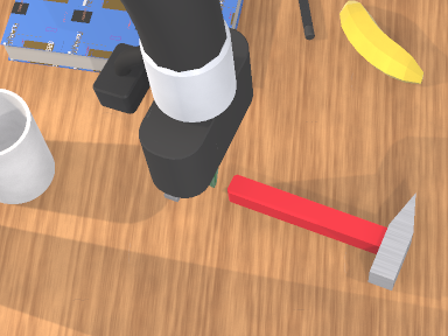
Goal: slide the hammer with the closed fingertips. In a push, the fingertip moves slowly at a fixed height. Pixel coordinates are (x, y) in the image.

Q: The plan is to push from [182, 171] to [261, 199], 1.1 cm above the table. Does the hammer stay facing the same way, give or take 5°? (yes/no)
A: yes
